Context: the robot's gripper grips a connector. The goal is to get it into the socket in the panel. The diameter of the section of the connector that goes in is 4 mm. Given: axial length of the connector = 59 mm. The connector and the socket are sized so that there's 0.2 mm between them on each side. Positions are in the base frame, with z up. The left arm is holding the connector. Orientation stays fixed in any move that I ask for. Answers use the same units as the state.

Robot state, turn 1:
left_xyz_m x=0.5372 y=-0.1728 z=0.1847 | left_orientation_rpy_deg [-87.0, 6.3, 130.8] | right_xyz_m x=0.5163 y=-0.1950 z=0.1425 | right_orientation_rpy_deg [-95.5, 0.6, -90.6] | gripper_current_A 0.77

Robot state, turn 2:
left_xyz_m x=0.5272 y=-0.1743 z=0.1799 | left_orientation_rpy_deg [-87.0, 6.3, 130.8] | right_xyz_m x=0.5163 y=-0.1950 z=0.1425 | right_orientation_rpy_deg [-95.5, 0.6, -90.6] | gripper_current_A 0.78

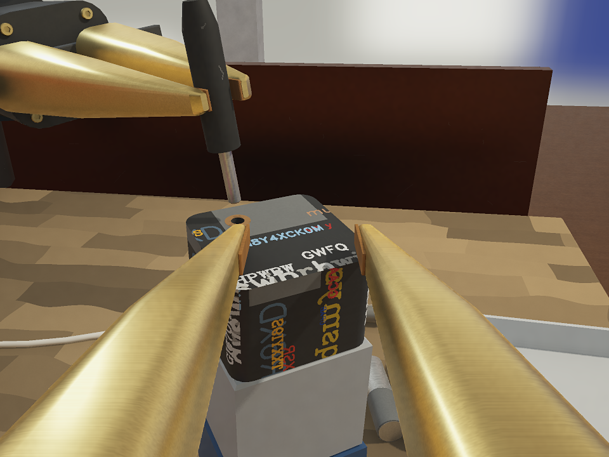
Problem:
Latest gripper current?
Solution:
0.78 A
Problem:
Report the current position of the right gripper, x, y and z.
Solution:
x=0.5163 y=-0.1950 z=0.1425
